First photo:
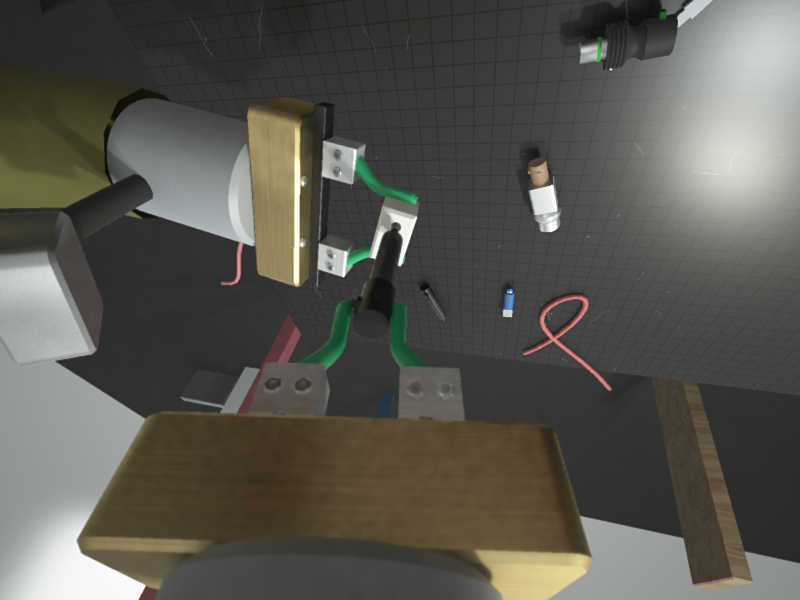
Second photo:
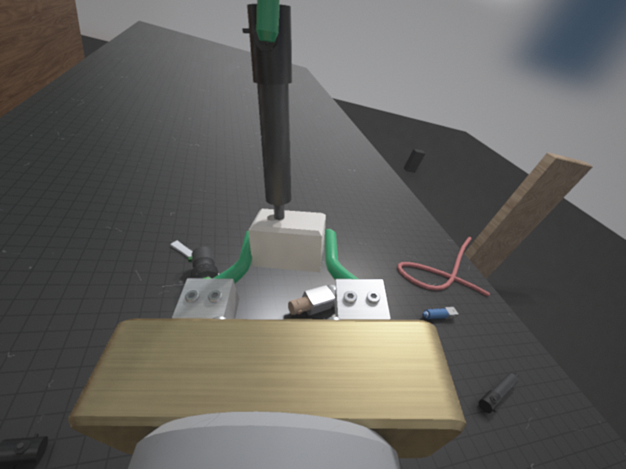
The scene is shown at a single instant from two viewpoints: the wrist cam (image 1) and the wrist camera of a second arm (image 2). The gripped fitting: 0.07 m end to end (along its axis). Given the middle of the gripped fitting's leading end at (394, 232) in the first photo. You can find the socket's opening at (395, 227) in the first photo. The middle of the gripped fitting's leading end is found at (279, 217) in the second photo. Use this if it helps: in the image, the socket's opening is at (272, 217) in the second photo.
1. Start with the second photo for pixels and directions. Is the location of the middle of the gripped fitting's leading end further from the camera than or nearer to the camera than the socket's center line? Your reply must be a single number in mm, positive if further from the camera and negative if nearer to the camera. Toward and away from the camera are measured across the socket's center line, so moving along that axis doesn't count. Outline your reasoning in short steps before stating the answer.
The second photo: tip at (279, 217), socket at (272, 217)
The first photo: tip at (394, 232), socket at (395, 227)
Let g be the gap along the axis, d the offset away from the second photo's camera, and s the offset to the right in the second photo
s ≈ 2.8 mm
In the second photo it looks -0.3 mm out along the axis: 0.87 g + 0.49 d - 0.01 s = -0.3
In the first photo it looks -0.1 mm across the axis (right is positive): 0.98 d + 0.21 s = -0.1
Solving: g = 0.1 mm, d = -0.7 mm
Final answer: -0.7

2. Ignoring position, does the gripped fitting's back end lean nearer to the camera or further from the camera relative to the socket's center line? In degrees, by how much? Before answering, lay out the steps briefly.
If it were straight, the gripped fitting would be seen about 60° from end-on
It's seen about 60° from end-on
Its back end leans 60 - 60 = 0°
Final answer: 0°

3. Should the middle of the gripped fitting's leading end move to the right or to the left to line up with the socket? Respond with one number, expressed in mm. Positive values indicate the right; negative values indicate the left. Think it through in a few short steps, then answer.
Tip at (279, 217), socket at (272, 217)
Gap along the axis ≈ 0.1 mm
Pushed straight in, it lands at (279, 218)
Its miss has a component of 6.8 px to the right
Scale that way ≈ 2.4 px/mm
Offset = 6.8 / 2.4 = 2.8 mm
Final answer: -2.8

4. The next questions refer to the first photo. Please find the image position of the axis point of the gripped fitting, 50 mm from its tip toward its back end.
(379, 290)

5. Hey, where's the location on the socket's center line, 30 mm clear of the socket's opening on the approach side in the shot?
(388, 257)

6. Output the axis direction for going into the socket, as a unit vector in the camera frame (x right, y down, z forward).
[0.10, -0.59, 0.80]

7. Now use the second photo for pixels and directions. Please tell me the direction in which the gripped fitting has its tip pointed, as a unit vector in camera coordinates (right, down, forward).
[-0.02, 0.84, 0.54]

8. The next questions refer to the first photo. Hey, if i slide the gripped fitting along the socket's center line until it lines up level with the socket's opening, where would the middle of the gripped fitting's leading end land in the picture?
(394, 232)
